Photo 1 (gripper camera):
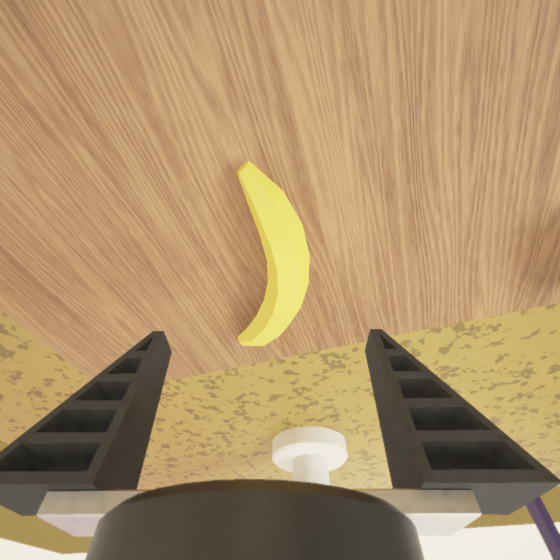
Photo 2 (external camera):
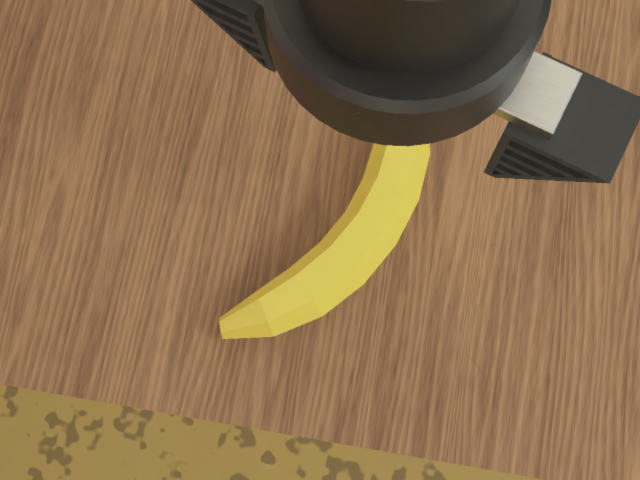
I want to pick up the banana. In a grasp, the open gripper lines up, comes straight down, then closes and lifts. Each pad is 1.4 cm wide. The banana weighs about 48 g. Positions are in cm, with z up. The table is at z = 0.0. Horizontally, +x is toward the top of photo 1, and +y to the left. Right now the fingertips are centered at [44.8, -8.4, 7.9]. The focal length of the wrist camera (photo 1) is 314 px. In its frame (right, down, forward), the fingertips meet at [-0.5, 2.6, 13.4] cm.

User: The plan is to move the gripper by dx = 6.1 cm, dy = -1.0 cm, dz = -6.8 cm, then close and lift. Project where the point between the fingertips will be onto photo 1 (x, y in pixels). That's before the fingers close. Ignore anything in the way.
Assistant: [289, 140]

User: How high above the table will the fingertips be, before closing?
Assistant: 1.1 cm

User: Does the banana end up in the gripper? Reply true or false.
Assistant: false

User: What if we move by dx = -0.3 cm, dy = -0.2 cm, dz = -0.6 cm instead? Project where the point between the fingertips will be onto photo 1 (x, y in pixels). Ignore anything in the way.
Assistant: [271, 334]

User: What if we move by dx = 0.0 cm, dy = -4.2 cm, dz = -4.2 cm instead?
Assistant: [350, 277]
